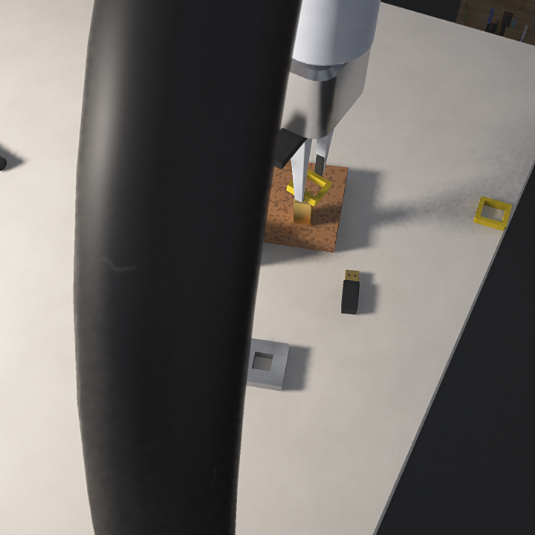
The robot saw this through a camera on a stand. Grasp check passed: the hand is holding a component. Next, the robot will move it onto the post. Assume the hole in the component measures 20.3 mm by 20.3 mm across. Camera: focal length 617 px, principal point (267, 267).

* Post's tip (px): (303, 195)
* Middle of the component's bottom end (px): (308, 189)
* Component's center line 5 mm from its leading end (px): (309, 185)
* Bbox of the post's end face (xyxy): [296, 189, 311, 201]
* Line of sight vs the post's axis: 40.5 degrees
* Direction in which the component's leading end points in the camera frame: [-0.19, 0.59, 0.78]
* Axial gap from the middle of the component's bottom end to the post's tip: 11 mm
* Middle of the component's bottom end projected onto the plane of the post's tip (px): (308, 197)
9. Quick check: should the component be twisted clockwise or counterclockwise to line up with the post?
counterclockwise
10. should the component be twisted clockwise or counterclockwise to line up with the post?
counterclockwise
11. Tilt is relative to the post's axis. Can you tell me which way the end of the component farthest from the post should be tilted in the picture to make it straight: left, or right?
Left
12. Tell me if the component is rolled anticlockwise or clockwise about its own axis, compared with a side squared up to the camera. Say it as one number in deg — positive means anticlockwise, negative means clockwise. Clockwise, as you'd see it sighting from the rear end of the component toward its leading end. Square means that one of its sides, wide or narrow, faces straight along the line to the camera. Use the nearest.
-16.0
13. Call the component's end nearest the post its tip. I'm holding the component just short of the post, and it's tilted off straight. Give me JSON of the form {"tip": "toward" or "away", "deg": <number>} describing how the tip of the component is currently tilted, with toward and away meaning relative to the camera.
{"tip": "toward", "deg": 4.0}
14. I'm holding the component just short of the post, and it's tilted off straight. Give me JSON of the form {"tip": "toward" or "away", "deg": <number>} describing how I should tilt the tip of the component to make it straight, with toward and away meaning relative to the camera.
{"tip": "away", "deg": 4.0}
